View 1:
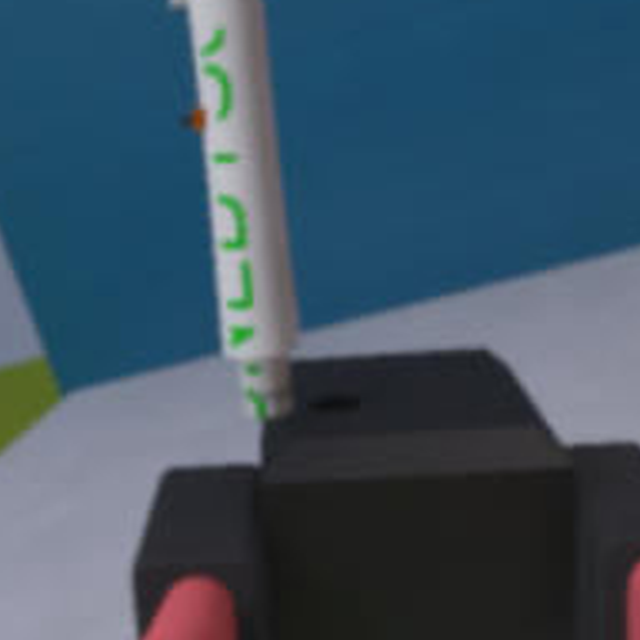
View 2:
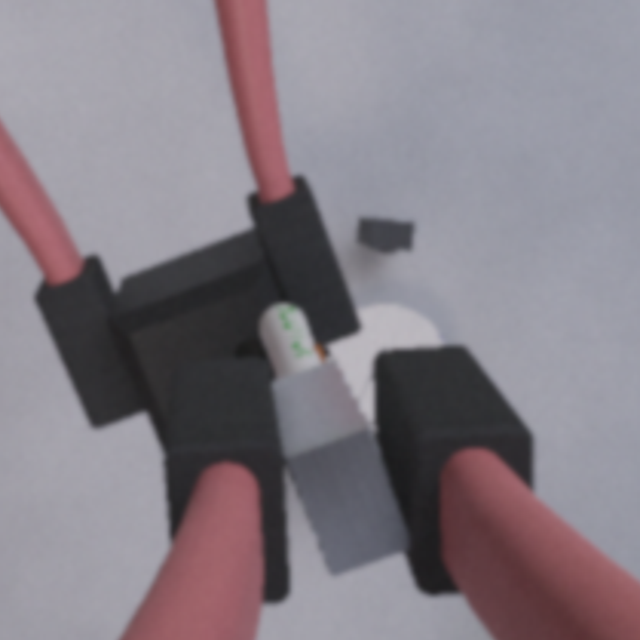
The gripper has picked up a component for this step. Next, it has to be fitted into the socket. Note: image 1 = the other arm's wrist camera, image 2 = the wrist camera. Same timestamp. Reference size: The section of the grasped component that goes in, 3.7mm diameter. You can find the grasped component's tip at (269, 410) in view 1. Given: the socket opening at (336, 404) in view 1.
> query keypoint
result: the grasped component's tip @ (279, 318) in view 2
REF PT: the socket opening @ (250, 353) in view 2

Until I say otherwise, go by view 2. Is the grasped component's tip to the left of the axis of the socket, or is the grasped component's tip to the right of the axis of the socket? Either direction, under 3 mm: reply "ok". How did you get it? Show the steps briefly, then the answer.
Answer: Leading end at (279, 318), socket at (250, 353)
Gap along the axis ≈ 0.8 mm
Pushed straight in, it lands at (279, 316)
Its miss has a component of 34.3 px to the right
Scale that way ≈ 7.67 px/mm
Offset = 34.3 / 7.67 = 4.5 mm
So: Right
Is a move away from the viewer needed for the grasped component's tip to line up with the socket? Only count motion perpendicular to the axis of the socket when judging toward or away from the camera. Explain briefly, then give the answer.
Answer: View 2: leading end at (279, 318), socket at (250, 353)
View 1: leading end at (269, 410), socket at (336, 404)
Let g be the gap along the axis, d the offset away from view 2's camera, and s the offset to the right in view 2
s ≈ 4.5 mm
In view 2 it looks -4.1 mm out along the axis: 0.28 g + 0.96 d - 0.05 s = -4.1
In view 1 it looks -0.2 mm out along the axis: 0.96 g + 0.29 d + 0.05 s = -0.2
Solving: g = 0.9 mm, d = -4.3 mm
So: Yes
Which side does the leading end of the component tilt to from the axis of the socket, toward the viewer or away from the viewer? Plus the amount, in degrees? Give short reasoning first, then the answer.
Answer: If it were straight, the component would be seen about 15° from end-on
It's seen about 14° from end-on
Its tail end leans 15 - 14 = 1° toward the viewer, so its leading end points away from the viewer
So: 1° away
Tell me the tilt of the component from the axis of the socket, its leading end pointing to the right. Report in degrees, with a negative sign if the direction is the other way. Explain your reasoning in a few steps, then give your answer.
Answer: Leading end at (279, 318)
50 mm back along its center line: (329, 450)
If it were straight, that would be at (313, 465)
The difference has a component of 18.8 px to the right
At about 11.65 px/mm, that's 18.8 / 11.65 = 1.6 mm
Its tail end leans asin(1.6 / 50) = 2° that way, so its leading end points to the left
So: -2
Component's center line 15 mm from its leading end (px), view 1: (248, 214)
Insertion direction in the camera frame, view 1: [0.08, 0.95, 0.30]
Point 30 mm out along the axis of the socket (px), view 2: (260, 434)
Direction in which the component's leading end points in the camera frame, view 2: [0.01, -0.21, 0.98]
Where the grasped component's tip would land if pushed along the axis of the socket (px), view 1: (269, 420)
